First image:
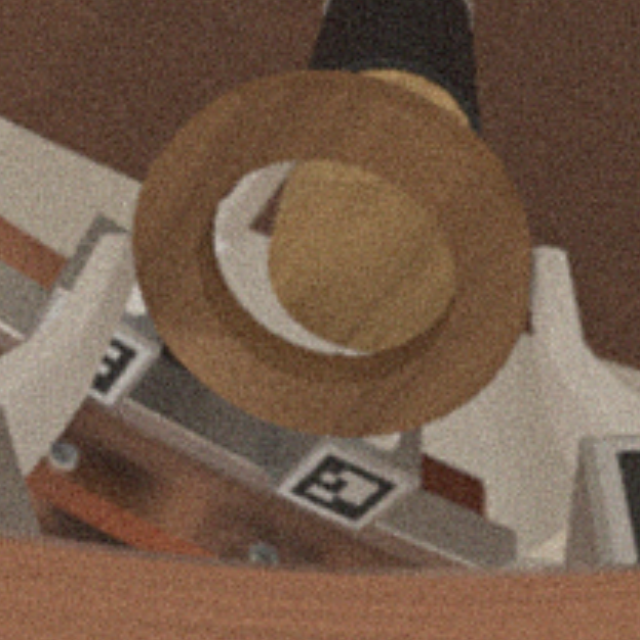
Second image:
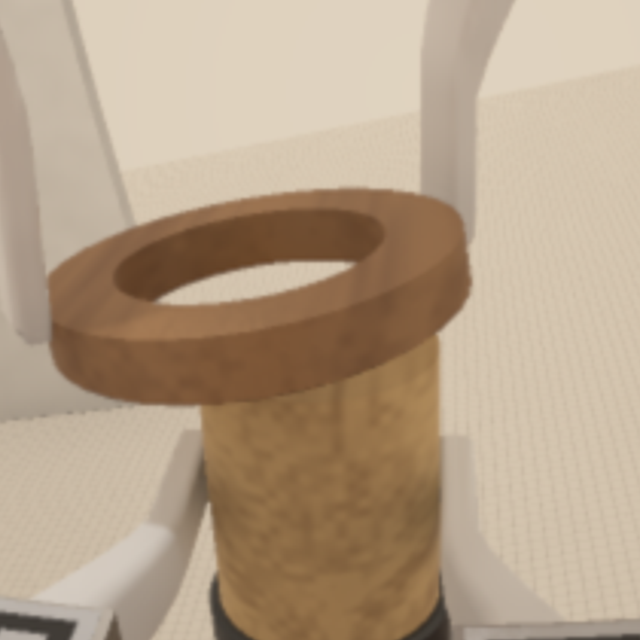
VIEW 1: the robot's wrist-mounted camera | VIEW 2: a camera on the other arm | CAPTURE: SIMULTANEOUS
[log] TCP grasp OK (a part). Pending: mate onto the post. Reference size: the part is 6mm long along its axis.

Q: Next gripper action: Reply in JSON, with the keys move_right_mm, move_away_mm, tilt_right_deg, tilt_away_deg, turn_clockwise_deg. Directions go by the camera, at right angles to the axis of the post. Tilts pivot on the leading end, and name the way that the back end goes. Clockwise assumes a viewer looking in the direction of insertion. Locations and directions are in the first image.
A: {"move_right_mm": 4.7, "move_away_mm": 4.3, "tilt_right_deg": 7, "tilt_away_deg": 4, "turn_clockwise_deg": 0}
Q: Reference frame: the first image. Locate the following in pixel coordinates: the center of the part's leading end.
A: (334, 251)
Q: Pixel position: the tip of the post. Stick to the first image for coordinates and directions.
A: (373, 271)
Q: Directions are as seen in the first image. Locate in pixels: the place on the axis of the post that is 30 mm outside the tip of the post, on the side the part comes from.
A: (356, 443)
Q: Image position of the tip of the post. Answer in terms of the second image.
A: (317, 344)
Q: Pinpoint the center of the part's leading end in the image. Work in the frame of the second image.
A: (259, 309)
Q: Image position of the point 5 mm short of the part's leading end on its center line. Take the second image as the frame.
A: (250, 264)
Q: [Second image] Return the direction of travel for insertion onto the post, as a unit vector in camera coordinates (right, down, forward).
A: [0.00, 0.98, 0.19]
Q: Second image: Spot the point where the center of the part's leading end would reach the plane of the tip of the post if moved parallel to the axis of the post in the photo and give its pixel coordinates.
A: (261, 336)
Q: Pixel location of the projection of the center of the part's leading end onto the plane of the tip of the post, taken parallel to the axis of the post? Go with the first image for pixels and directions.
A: (337, 237)
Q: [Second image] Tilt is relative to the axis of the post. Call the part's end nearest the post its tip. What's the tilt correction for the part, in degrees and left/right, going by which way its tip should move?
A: 8° left
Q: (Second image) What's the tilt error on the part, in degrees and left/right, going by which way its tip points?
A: 8° right
